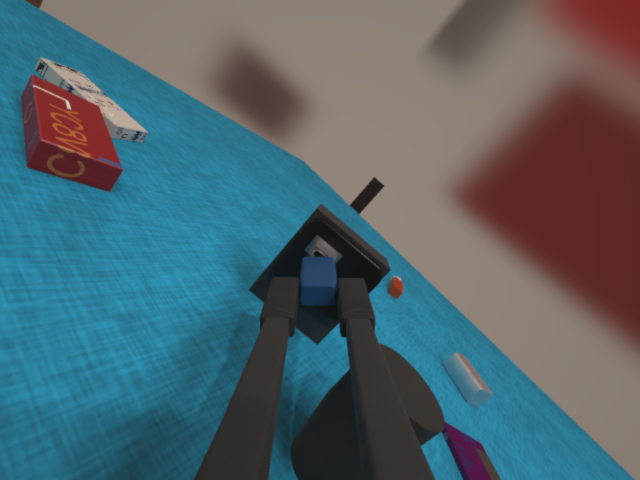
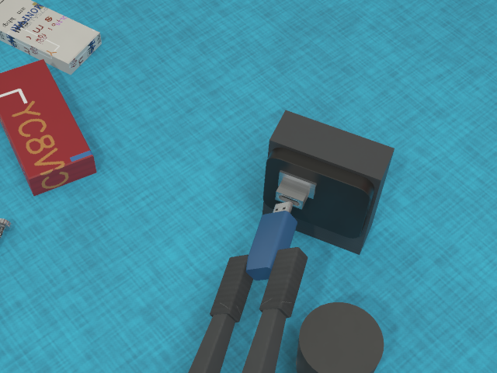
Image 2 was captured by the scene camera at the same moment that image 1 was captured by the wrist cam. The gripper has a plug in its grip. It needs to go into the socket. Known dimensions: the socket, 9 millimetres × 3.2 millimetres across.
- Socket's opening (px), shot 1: x=321, y=258
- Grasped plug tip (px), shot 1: x=318, y=259
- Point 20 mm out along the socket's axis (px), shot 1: x=316, y=274
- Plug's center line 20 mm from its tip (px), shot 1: x=318, y=279
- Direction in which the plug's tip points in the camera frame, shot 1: [0.00, -0.33, 0.95]
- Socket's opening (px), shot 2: x=289, y=200
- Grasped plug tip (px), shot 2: x=284, y=204
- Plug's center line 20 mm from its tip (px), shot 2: x=271, y=245
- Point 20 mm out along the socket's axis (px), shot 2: x=269, y=239
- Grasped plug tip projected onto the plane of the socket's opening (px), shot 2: x=286, y=200
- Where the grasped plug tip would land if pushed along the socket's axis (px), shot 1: x=319, y=257

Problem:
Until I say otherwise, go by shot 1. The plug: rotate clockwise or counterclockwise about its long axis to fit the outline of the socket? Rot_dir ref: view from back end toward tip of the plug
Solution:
Clockwise

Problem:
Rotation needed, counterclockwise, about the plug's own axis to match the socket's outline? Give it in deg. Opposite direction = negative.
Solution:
-38.6

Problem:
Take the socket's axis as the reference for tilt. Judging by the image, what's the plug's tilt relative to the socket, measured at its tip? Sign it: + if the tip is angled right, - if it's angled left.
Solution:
-6.8°

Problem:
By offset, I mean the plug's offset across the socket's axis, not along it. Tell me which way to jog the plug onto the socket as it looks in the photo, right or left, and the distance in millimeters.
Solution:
Right, 1.2 millimeters

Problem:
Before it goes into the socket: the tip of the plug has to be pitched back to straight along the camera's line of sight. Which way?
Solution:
Away from the lens

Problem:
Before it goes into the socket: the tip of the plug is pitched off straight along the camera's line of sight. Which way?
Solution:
Toward the lens
